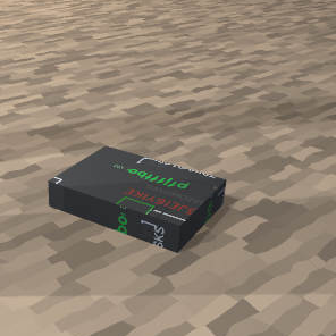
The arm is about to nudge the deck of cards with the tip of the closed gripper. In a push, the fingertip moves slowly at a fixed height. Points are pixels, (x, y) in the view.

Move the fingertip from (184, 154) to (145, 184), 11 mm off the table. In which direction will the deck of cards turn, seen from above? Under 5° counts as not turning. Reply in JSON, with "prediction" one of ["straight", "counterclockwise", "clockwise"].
{"prediction": "straight"}
